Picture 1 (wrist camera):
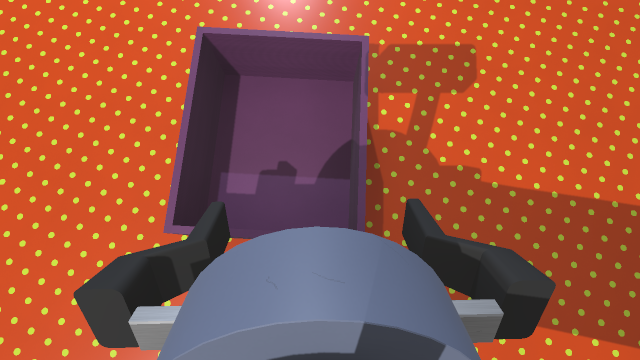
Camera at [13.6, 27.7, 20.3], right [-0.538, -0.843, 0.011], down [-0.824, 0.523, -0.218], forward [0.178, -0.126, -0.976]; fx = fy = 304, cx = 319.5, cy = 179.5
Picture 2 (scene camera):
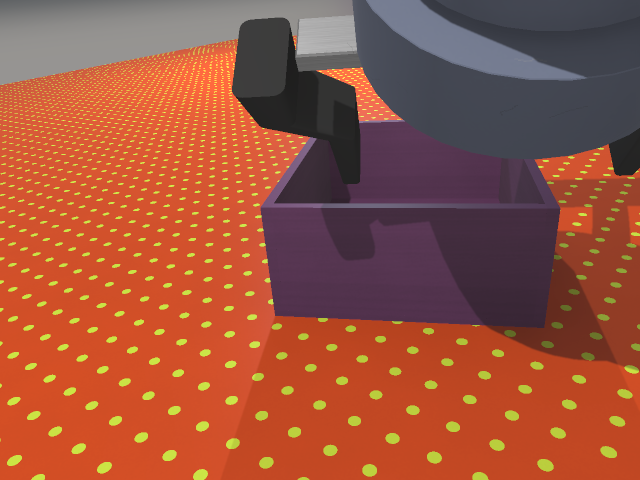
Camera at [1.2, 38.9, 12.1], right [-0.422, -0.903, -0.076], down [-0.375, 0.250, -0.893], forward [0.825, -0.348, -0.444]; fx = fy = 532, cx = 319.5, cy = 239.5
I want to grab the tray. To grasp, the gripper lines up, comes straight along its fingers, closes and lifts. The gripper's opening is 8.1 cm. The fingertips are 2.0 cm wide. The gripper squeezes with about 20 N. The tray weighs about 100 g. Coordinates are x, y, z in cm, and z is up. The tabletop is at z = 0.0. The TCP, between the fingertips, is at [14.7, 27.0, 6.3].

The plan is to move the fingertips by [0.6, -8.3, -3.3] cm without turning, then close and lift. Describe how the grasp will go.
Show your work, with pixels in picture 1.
Open fingertips: [360, 141] and [493, 140]
Their height above the table: 3.0 cm
Way in: a finger hits the tray at [358, 179].
Answer: A finger hits the tray on the way in.
